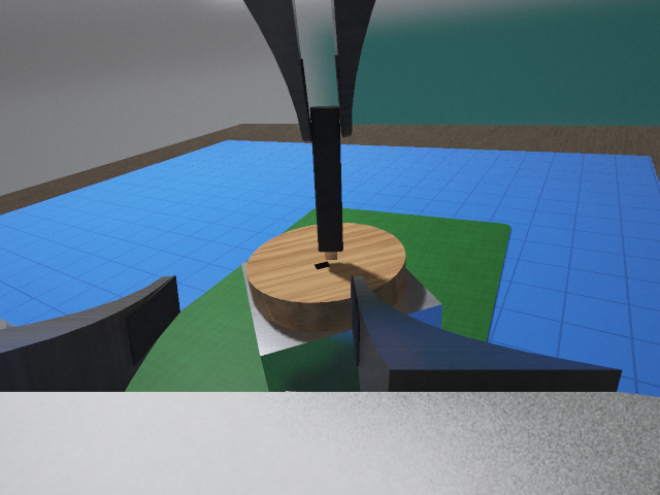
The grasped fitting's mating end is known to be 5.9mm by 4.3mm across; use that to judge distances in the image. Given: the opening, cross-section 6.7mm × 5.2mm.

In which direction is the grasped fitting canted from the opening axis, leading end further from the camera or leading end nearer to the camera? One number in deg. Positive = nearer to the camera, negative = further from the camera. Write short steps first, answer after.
If it were straight, the grasped fitting would be seen about 61° from end-on
It's seen about 62° from end-on
Its upper end leans 62 - 61 = 1° further from the camera, so its leading end points nearer to the camera
Final answer: 1
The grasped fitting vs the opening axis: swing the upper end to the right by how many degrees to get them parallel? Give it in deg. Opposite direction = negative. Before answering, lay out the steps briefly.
Leading end at [331, 257]
50 mm back along its center line: [327, 158]
If it were straight, that would be at [320, 159]
The difference has a component of 7.0 px to the right
At about 2.27 px/mm, that's 7.0 / 2.27 = 3.1 mm
Its upper end leans asin(3.1 / 50) = 4° that way, so its leading end points to the left
Final answer: -4
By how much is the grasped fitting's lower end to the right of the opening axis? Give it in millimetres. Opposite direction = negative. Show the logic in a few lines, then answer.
Leading end at [331, 257], opening at [322, 265]
Gap along the axis ≈ 3.1 mm
Pushed straight in, it lands at [331, 263]
Its miss has a component of 9.7 px to the right
Scale that way ≈ 1.99 px/mm
Offset = 9.7 / 1.99 = 4.9 mm
Final answer: 4.9
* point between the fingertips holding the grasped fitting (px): [327, 136]
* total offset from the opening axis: 5.0 mm
